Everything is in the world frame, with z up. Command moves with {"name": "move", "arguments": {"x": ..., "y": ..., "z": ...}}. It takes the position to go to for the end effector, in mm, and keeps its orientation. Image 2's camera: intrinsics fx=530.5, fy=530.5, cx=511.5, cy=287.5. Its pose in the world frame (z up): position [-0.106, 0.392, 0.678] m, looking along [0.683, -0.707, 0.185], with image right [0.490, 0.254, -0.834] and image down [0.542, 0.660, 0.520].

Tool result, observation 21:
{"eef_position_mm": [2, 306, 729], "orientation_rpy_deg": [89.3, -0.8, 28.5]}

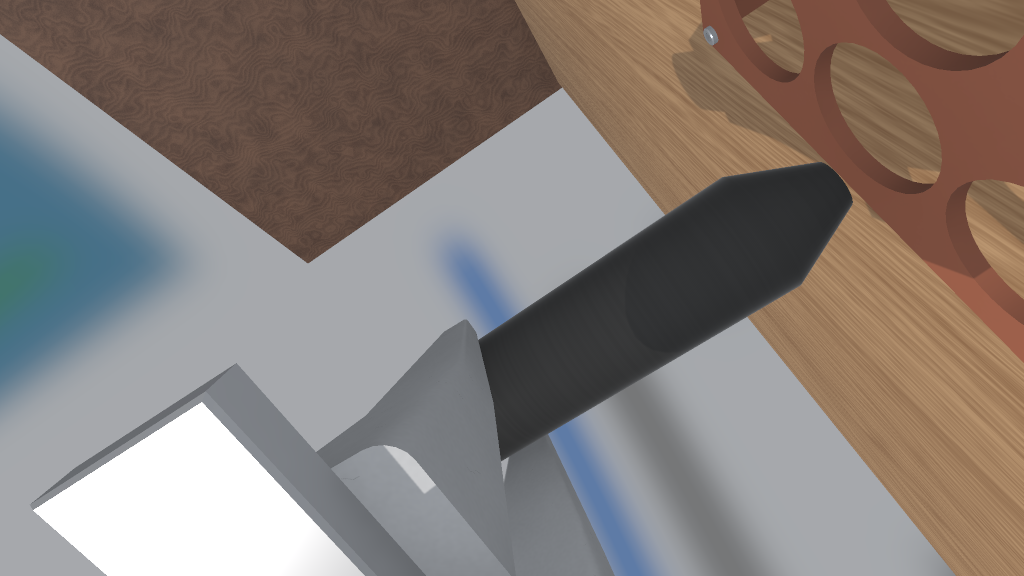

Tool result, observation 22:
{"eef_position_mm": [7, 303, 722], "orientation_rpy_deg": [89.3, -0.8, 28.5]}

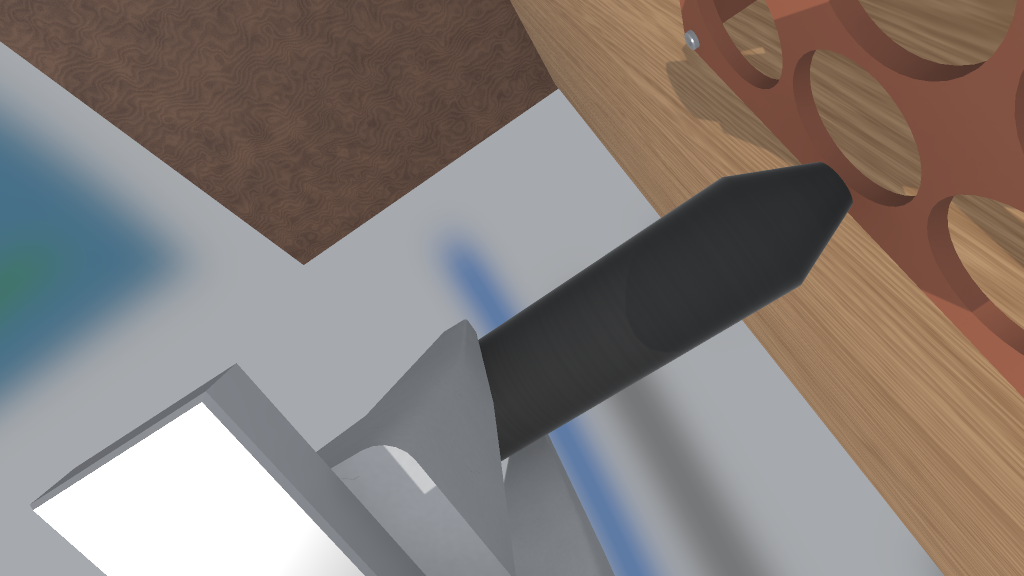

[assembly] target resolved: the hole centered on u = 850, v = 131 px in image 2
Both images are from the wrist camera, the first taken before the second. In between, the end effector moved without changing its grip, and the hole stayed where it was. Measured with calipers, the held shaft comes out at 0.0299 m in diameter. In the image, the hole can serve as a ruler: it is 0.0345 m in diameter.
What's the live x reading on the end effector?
7 mm

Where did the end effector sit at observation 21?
[2, 306, 729]

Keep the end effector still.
{"name": "move", "arguments": {"x": 7, "y": 303, "z": 722}}

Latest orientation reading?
[89.3, -0.8, 28.5]
